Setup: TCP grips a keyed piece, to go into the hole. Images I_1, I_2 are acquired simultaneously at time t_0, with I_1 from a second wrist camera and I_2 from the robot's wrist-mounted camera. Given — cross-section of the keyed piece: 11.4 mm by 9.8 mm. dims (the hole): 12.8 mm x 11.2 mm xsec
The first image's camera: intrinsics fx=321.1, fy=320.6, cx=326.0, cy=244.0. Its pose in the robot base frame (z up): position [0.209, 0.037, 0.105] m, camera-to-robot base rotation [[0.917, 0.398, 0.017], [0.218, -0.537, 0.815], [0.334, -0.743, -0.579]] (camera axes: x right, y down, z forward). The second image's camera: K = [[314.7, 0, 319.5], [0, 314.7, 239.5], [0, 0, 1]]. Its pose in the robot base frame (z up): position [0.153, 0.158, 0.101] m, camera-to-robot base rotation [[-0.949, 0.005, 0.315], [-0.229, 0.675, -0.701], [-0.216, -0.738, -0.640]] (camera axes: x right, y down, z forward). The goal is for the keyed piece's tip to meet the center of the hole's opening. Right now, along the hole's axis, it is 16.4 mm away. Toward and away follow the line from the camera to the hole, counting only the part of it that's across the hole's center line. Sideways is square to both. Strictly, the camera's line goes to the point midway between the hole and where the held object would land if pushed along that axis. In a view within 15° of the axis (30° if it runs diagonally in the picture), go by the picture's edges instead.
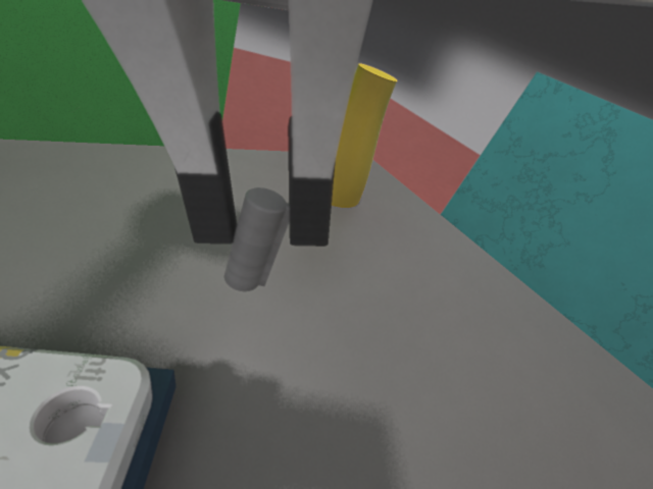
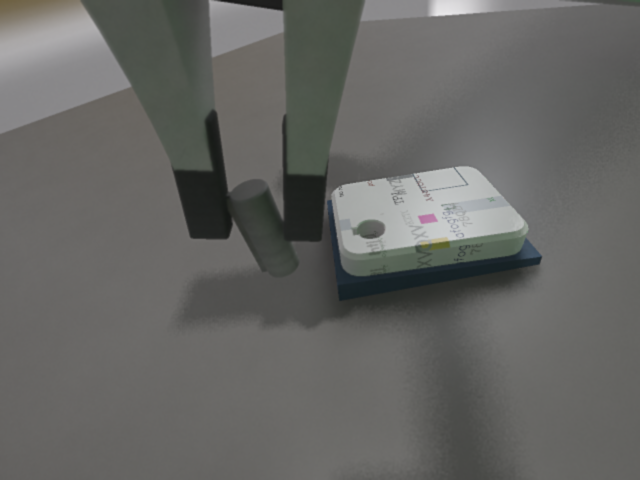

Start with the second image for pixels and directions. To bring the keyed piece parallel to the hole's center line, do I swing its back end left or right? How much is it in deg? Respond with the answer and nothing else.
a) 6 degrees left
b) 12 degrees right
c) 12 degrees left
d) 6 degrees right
d
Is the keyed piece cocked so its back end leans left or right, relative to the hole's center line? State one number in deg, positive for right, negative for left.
-6
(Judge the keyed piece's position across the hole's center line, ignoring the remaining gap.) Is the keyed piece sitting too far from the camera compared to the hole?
No
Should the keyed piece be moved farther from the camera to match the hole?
Yes
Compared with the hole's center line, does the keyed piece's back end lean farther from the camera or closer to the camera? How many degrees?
0 degrees
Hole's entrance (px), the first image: (67, 413)
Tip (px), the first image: (241, 279)
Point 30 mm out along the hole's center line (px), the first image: (26, 330)
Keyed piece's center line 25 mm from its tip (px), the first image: (264, 206)
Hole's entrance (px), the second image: (370, 228)
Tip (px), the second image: (283, 265)
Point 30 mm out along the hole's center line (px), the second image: (366, 160)
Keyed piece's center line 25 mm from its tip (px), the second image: (251, 197)
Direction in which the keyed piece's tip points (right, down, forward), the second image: [0.24, 0.73, 0.64]
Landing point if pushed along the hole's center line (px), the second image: (294, 300)
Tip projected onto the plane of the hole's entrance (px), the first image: (236, 316)
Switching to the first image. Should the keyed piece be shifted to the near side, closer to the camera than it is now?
Yes
